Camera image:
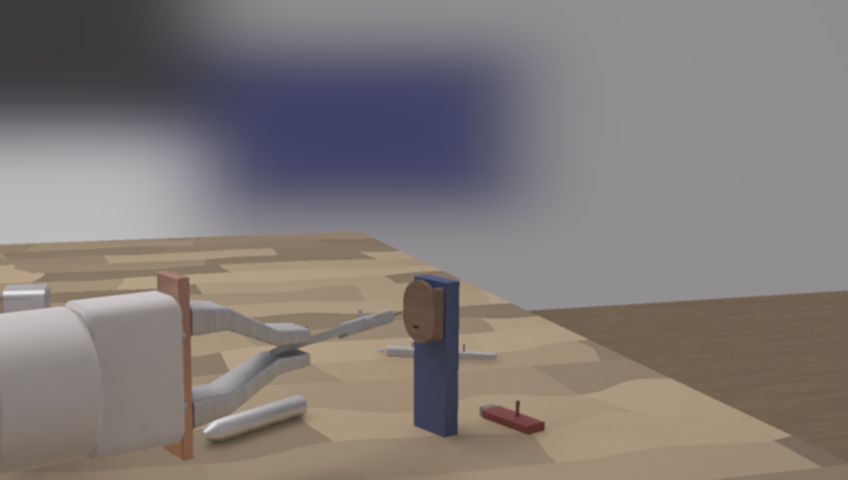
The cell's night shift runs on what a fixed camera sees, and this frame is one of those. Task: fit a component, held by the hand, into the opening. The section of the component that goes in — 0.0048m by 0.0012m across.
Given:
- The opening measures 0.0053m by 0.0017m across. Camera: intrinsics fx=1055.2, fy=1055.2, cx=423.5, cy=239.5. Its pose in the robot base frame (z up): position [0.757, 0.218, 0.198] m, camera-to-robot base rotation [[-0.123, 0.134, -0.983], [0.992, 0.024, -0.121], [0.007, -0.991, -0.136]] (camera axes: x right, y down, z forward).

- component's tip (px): (398, 313)
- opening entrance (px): (415, 327)
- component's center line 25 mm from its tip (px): (367, 322)
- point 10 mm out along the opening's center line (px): (402, 329)
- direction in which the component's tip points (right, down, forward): [0.68, -0.16, 0.71]
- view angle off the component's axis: 47°
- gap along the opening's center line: 10.3 mm
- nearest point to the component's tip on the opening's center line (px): (401, 329)
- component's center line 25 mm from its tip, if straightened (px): (363, 318)
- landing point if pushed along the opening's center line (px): (412, 311)

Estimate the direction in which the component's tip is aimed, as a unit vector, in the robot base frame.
[-0.81, 0.59, 0.07]

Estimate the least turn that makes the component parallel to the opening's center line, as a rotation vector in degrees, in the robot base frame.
[-3, -3, -8]

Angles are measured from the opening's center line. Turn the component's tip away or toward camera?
toward

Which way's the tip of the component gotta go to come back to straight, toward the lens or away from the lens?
Toward

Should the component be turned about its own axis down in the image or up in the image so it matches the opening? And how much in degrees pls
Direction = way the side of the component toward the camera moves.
Can't tell exactly from this view: probably between 10° down and 57° down. I'd look again from closer, or from another side.

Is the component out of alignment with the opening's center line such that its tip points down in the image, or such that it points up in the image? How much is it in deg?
6° up

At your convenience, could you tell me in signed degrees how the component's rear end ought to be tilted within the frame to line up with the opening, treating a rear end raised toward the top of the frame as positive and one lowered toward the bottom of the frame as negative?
+6°

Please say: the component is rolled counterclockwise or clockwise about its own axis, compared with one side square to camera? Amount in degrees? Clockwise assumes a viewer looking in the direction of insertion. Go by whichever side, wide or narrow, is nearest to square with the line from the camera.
Hard to tell from this view: somewhere between 4° clockwise and 42° counterclockwise. I'd look again from closer, or from another side.

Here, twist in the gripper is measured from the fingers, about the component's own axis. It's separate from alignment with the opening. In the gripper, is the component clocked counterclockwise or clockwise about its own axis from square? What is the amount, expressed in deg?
Can't tell exactly from this view: probably between 19° counterclockwise and 65° counterclockwise. I'd look again from closer, or from another side.
